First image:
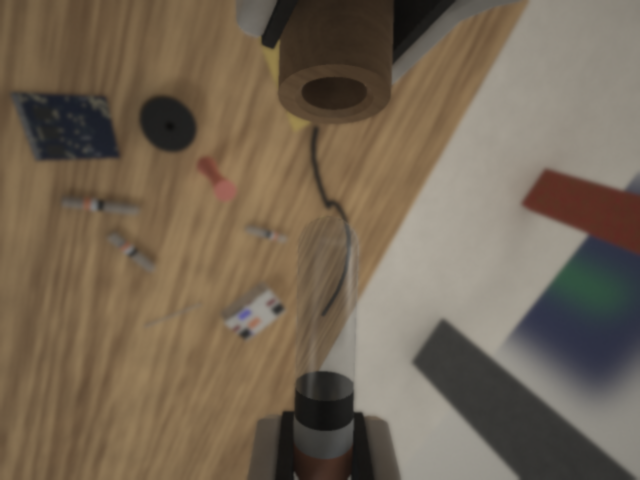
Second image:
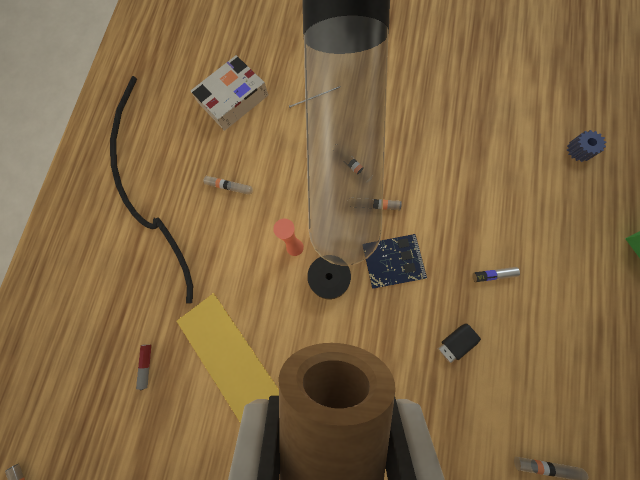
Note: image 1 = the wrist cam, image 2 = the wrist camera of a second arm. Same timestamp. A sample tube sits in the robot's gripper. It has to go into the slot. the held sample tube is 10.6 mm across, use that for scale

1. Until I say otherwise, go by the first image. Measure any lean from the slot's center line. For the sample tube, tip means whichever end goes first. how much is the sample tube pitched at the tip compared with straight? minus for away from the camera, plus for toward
+5°
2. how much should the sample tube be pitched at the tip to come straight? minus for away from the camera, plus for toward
-5°
